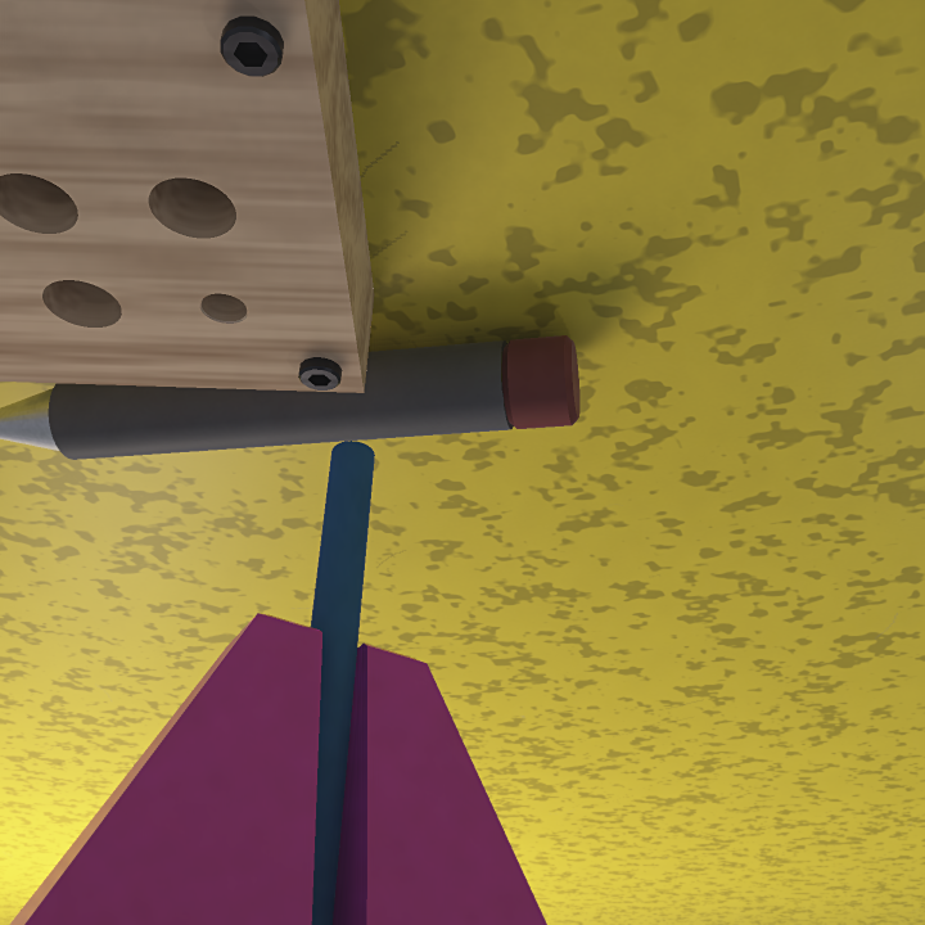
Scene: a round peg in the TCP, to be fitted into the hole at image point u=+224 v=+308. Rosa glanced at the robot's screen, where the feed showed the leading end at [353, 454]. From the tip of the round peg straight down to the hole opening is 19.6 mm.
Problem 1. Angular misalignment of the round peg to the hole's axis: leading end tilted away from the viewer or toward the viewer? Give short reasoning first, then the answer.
If it were straight, the round peg would be seen about 60° from end-on
It's seen about 52° from end-on
Its back end leans 60 - 52 = 8° toward the viewer, so its leading end points away from the viewer
Answer: Away

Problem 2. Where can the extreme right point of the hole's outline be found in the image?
[246, 312]

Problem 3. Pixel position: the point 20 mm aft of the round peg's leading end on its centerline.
[337, 599]

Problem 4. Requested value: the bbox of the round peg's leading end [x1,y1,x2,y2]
[331, 441, 374, 467]

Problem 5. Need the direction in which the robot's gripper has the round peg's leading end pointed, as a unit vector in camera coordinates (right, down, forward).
[0.02, -0.80, 0.60]

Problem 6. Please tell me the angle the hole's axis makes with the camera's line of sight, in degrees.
54
